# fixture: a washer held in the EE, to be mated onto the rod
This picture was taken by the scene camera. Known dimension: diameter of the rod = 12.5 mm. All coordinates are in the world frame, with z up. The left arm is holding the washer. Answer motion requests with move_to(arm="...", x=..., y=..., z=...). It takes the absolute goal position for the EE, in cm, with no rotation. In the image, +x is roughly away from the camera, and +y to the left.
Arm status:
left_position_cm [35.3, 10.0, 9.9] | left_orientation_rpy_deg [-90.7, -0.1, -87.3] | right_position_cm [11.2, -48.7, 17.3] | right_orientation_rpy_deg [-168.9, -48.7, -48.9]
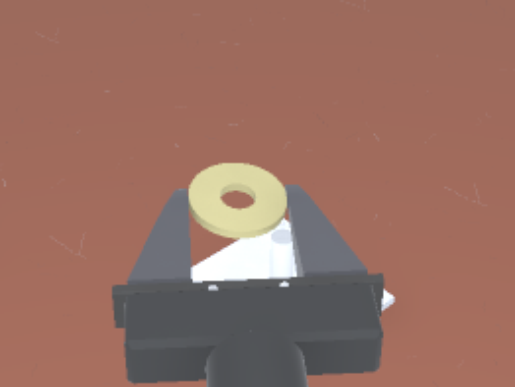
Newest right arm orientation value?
[-168.9, -48.7, -48.9]
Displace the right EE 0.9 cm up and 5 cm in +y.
move_to(arm="right", x=11.2, y=-43.7, z=18.2)
